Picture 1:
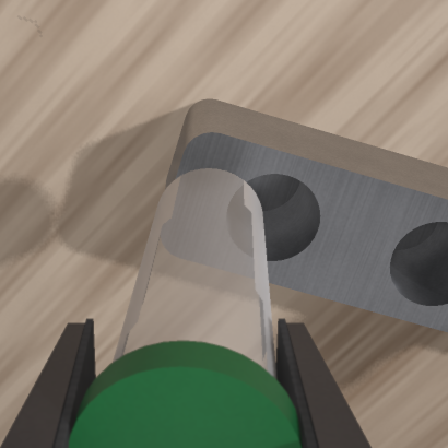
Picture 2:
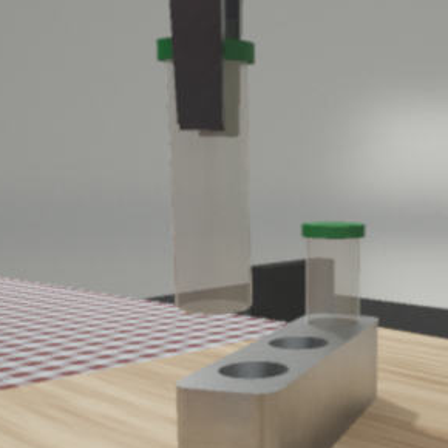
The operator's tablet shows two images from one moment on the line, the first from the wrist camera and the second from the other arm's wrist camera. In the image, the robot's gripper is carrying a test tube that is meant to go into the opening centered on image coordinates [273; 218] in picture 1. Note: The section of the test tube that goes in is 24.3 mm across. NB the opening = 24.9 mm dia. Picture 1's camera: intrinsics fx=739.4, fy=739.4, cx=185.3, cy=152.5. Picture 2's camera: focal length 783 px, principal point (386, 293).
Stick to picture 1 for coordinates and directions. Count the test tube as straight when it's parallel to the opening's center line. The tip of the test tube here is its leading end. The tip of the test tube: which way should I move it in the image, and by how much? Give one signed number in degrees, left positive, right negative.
3.0°
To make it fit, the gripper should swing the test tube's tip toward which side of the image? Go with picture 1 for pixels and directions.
Left
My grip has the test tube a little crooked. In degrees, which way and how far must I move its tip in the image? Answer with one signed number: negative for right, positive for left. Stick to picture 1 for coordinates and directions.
3.0°
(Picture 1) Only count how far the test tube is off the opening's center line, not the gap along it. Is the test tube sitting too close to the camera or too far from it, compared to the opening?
Too close
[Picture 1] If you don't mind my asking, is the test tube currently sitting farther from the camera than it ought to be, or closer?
closer
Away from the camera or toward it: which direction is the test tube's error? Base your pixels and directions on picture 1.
Toward the camera.
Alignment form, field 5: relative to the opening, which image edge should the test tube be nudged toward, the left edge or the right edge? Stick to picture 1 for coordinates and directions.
Right edge
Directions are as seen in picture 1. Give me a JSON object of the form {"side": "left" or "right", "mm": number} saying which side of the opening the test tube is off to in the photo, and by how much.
{"side": "left", "mm": 15.3}
